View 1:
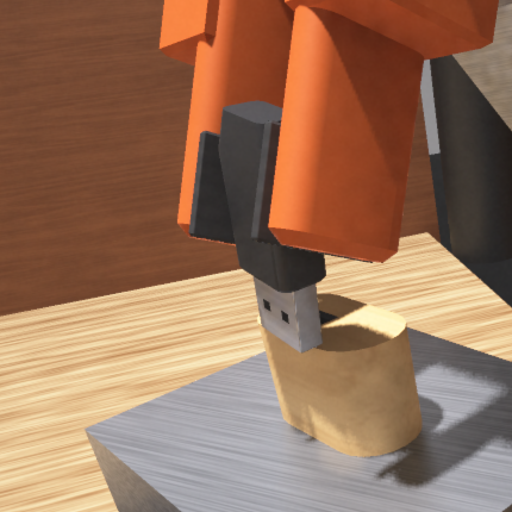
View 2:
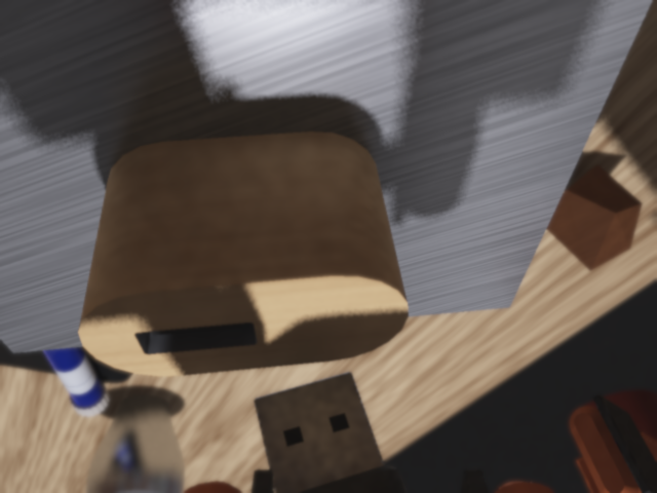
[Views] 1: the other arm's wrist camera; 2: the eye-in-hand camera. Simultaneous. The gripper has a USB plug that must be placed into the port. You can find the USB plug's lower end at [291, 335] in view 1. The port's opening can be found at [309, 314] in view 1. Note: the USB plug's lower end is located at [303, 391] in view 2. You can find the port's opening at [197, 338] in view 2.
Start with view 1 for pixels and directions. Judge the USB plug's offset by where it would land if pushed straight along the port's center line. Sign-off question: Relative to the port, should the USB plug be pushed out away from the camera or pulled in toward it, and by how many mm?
Out away from the camera, 14.4 mm

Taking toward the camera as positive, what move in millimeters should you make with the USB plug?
-14.4 mm

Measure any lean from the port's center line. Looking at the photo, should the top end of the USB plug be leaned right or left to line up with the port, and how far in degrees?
Left, 4.8°

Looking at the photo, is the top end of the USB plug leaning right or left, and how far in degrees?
Right, 4.8°

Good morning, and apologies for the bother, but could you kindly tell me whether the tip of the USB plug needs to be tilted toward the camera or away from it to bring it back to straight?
Toward

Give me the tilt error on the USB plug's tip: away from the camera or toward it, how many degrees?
Away from the camera, 9.8°
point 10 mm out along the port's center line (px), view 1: [298, 265]
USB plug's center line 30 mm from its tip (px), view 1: [267, 162]
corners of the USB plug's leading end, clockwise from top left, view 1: [260, 326], [283, 317], [323, 344], [301, 354]
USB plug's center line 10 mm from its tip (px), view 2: [327, 473]
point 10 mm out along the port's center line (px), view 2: [193, 430]
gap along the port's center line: 2.5 mm
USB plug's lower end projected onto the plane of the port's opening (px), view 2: [301, 372]
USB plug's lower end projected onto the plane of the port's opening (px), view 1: [294, 348]
